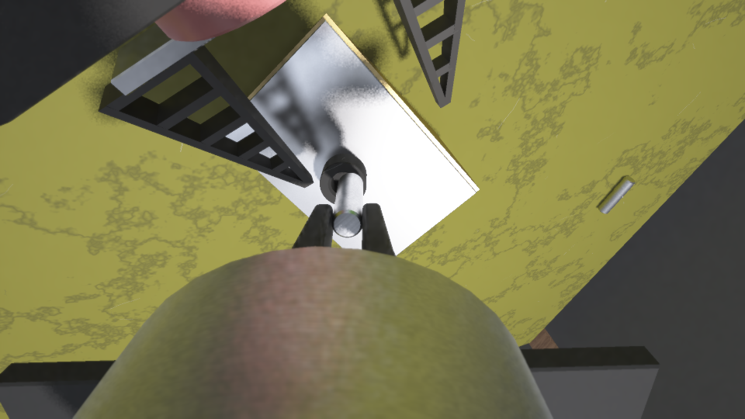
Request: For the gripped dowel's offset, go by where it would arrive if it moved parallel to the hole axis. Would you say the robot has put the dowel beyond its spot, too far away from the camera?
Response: No
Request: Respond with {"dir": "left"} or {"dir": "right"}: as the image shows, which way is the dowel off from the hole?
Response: {"dir": "right"}
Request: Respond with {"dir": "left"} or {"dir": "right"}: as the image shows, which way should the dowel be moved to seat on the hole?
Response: {"dir": "left"}
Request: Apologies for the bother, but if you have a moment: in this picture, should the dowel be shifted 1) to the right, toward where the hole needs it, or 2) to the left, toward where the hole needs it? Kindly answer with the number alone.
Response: 2
